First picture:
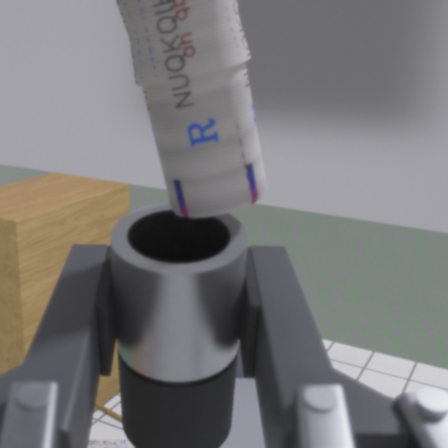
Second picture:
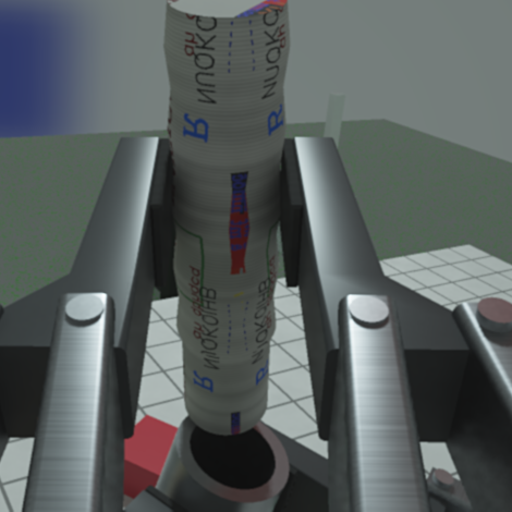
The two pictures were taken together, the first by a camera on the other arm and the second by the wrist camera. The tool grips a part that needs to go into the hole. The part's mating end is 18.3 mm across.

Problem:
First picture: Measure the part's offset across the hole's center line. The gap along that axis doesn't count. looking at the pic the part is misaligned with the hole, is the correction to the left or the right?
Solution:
to the left

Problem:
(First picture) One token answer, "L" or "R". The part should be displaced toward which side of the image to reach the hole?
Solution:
L

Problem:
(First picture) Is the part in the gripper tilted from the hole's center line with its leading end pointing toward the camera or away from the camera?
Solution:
Toward

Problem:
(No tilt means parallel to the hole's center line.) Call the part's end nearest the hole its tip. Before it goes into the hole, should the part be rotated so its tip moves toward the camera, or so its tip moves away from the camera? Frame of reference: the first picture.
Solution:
It should be rotated so its tip moves away from the camera.

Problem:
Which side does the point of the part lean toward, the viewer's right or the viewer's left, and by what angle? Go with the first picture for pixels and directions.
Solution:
The viewer's right, 14°

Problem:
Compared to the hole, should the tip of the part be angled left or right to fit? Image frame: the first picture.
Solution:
Left.

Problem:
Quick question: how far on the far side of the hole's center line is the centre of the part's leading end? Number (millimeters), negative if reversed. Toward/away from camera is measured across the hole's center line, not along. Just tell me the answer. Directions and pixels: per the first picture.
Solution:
7.8

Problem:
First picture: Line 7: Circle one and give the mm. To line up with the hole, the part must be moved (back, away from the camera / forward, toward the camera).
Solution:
Forward, toward the camera, 7.8 mm
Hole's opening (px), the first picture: (178, 234)
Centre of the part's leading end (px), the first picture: (219, 200)
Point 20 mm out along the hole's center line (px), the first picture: (179, 130)
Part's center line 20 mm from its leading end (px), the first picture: (197, 93)
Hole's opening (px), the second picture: (232, 451)
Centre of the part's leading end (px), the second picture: (225, 402)
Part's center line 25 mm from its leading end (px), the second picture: (226, 317)
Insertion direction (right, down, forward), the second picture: [-0.29, 0.85, 0.43]
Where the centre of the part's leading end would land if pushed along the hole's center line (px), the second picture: (221, 412)
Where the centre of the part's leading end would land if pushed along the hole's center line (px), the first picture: (218, 214)
